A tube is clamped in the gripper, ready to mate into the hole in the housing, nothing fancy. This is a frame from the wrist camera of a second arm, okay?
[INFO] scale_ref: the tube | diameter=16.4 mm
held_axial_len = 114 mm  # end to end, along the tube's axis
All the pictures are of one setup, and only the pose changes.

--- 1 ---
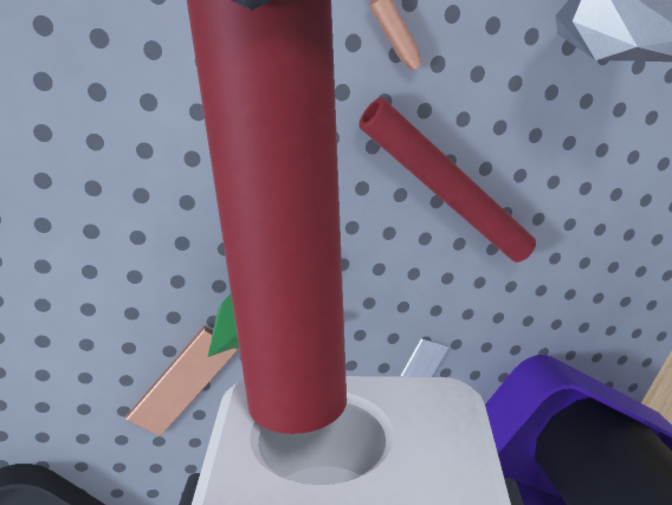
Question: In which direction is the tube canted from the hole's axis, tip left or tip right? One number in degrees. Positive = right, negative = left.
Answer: 2.1

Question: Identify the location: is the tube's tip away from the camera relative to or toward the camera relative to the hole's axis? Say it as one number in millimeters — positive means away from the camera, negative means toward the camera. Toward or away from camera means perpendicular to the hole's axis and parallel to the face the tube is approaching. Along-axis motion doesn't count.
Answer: 6.4

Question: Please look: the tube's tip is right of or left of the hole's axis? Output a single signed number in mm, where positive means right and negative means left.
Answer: -3.8

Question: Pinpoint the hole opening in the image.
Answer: x=322, y=433

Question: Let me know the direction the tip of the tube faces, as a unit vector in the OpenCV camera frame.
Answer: [0.03, 0.82, 0.57]

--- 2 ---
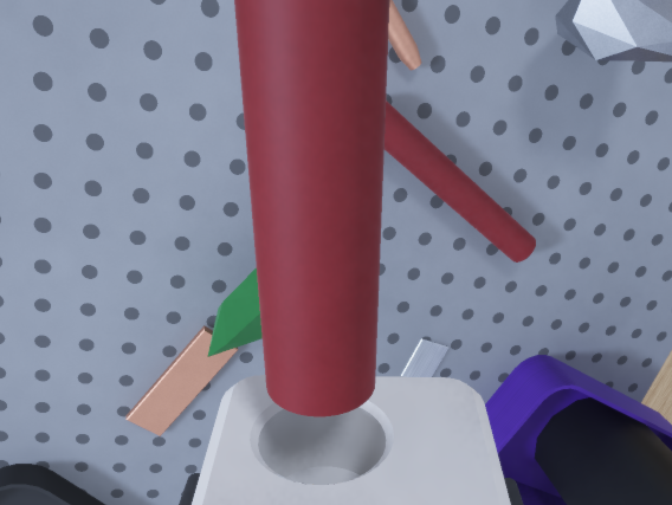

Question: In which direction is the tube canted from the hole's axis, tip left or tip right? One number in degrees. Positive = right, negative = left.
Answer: 0.0

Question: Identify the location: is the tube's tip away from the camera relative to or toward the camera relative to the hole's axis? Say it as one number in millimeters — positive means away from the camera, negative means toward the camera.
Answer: 0.0

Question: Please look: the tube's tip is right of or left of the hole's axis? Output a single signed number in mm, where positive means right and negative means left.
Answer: 0.0

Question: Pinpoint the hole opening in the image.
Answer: x=322, y=433

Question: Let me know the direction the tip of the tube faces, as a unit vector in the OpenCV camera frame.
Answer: [0.00, 0.82, 0.57]
